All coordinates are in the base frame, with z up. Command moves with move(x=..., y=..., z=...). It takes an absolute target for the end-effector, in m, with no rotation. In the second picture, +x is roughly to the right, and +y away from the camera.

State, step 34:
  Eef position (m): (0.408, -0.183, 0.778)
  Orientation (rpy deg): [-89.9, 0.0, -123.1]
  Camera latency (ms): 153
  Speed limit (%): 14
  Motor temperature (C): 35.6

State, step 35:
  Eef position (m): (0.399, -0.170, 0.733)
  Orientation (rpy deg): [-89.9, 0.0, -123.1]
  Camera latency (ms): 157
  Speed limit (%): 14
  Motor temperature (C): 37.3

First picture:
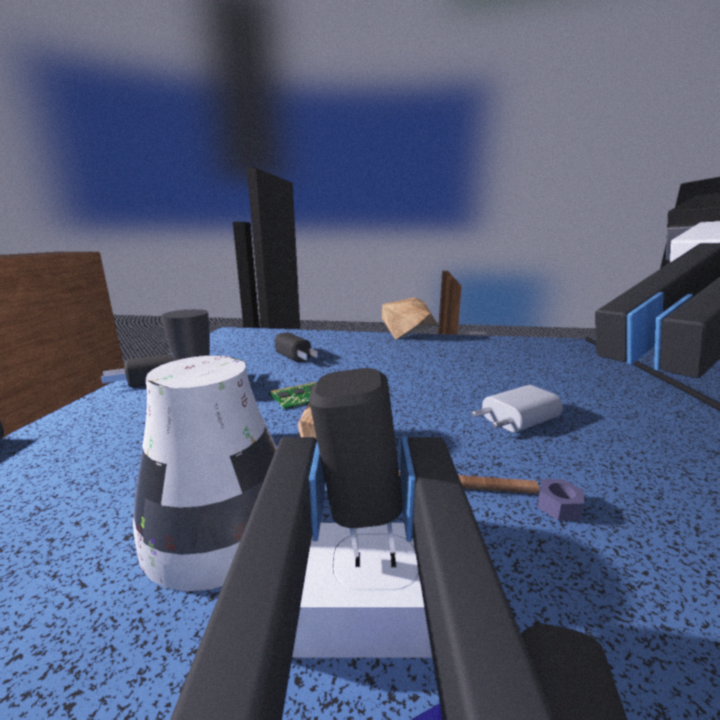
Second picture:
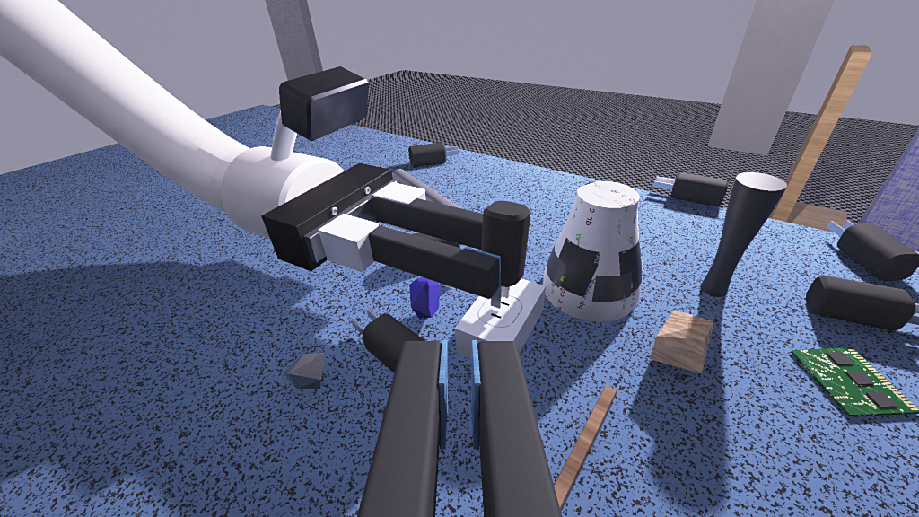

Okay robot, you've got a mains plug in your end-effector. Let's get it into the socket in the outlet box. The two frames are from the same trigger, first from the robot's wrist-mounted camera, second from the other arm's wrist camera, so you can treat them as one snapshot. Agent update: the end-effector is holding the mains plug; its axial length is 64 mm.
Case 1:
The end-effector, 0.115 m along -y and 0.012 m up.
move(x=0.399, y=-0.285, z=0.745)
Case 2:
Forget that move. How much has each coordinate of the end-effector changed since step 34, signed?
(-0.009, 0.013, -0.045)
